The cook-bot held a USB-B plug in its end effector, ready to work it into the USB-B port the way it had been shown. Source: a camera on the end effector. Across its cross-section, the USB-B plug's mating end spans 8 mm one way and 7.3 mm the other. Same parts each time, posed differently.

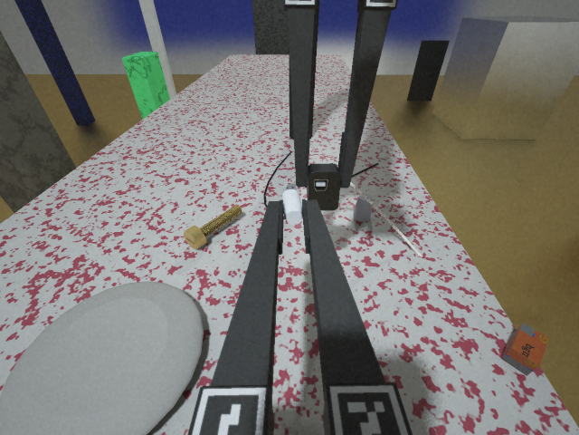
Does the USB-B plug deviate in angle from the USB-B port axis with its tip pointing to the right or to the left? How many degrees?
4° left

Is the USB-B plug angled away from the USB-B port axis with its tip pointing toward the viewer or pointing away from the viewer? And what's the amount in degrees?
3° toward

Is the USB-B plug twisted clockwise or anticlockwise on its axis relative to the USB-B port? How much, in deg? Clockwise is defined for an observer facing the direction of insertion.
1° anticlockwise

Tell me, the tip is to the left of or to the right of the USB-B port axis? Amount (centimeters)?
2.16 cm left

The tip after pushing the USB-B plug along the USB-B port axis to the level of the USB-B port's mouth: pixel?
x=289, y=184

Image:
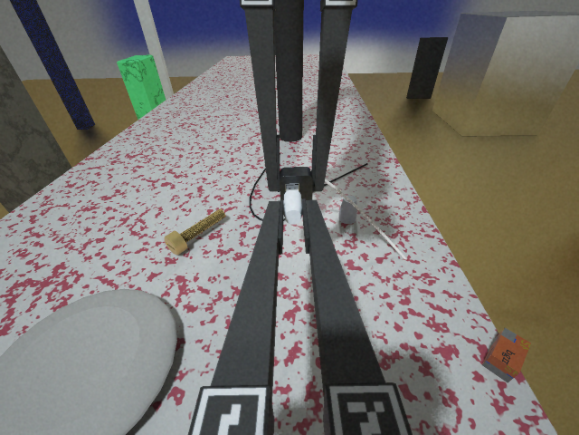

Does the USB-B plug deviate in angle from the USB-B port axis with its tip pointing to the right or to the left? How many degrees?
0°

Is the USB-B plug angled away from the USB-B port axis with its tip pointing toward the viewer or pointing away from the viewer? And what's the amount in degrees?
0°

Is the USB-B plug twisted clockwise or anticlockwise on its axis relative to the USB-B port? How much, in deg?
0°

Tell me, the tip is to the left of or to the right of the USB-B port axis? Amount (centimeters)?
0.00 cm

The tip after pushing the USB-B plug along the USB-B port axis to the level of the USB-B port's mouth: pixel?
x=292, y=189

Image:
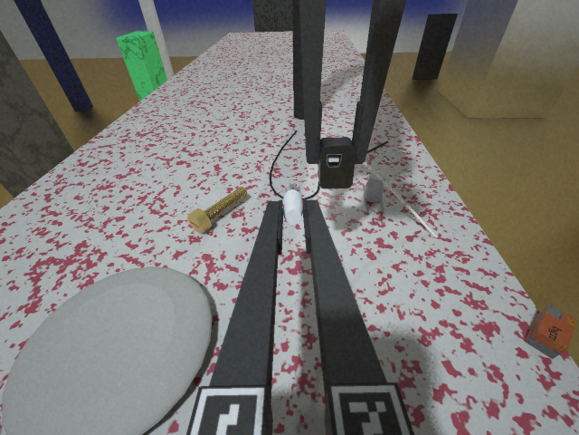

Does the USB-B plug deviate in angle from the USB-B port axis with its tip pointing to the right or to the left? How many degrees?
1° left

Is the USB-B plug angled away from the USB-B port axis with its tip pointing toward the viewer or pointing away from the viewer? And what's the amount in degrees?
3° away

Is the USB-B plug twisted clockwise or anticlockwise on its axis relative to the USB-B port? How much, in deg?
31° clockwise

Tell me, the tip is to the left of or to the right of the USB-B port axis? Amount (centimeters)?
3.01 cm left

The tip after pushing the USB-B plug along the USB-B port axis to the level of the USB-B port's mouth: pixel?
x=292, y=188

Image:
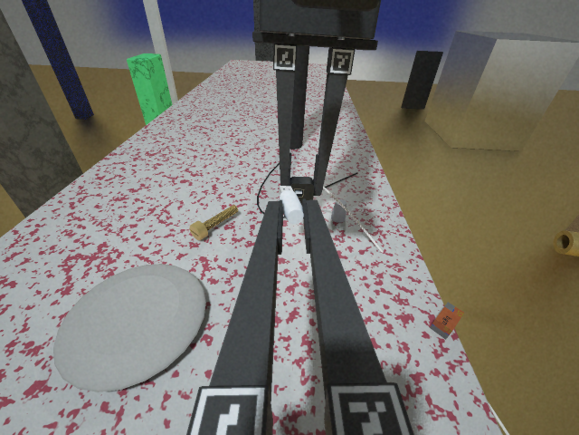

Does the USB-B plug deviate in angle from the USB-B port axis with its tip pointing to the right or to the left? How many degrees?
11° left

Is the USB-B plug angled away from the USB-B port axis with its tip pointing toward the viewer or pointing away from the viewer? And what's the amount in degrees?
1° away

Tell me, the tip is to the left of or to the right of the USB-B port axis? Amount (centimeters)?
1.13 cm left

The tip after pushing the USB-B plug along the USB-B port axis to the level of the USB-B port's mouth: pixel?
x=285, y=160

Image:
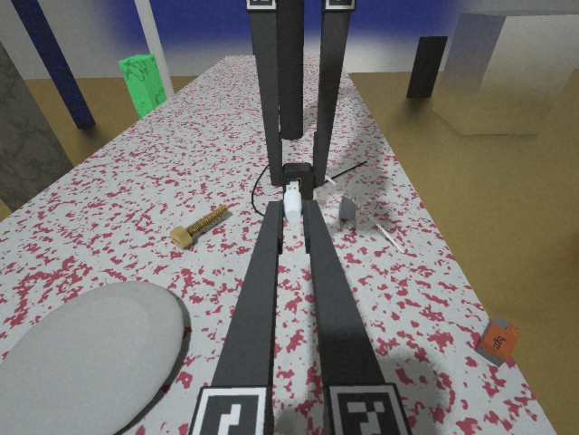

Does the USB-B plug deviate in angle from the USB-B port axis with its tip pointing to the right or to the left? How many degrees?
0°

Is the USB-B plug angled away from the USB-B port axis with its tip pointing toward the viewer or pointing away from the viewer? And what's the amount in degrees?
0°

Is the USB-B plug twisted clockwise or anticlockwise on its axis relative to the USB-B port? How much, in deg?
0°

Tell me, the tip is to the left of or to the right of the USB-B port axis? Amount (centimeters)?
0.14 cm left

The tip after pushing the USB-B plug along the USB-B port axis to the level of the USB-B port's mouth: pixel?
x=292, y=183

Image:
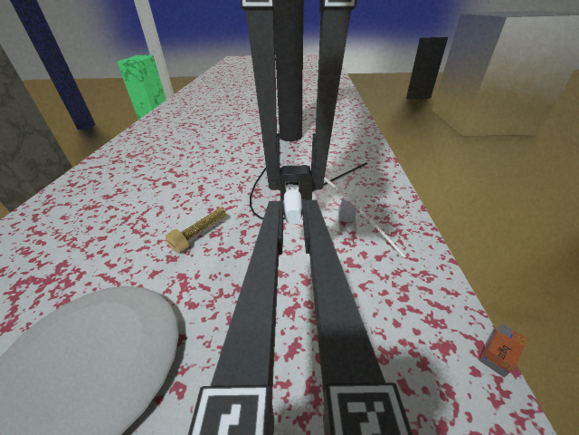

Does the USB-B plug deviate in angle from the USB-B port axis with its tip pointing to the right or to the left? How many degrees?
0°

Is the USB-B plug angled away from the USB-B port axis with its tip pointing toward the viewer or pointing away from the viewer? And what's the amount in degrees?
0°

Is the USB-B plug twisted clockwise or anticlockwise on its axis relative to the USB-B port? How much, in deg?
0°

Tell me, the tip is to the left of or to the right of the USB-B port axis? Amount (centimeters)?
0.00 cm

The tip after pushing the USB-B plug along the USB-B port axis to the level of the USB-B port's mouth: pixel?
x=292, y=187

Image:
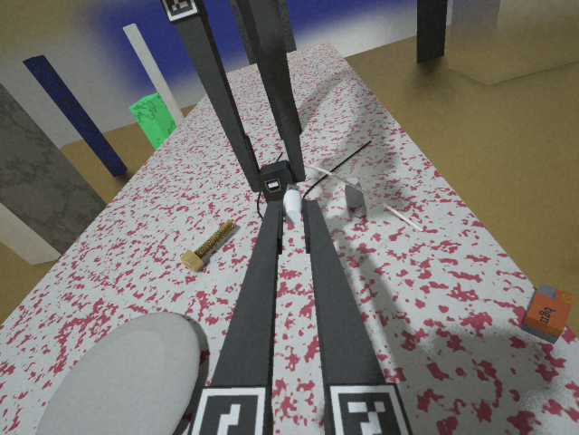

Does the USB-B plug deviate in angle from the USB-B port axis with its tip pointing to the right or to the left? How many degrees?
0°

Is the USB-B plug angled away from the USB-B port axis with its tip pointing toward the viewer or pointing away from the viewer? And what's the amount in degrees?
0°

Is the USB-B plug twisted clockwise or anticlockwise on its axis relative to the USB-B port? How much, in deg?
31° clockwise

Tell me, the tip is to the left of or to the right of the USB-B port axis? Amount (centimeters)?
1.31 cm right

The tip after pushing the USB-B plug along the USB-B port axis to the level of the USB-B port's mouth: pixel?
x=292, y=189

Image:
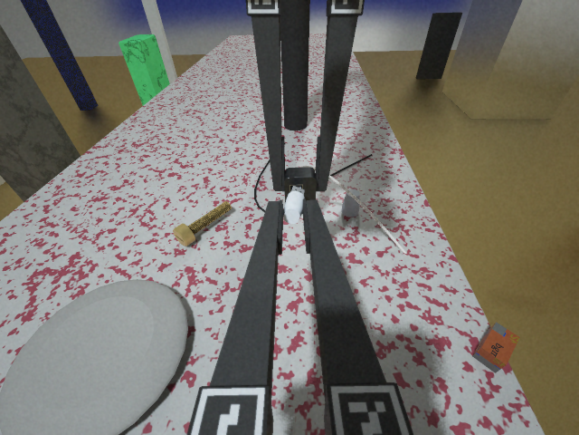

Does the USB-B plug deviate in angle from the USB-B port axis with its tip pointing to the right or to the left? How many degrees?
5° right

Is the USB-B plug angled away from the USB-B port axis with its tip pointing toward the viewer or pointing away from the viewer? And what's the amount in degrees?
7° away

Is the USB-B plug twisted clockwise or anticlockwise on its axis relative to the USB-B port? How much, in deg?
22° clockwise

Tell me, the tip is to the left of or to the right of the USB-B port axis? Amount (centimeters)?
0.04 cm right

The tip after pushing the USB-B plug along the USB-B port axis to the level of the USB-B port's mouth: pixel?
x=297, y=187
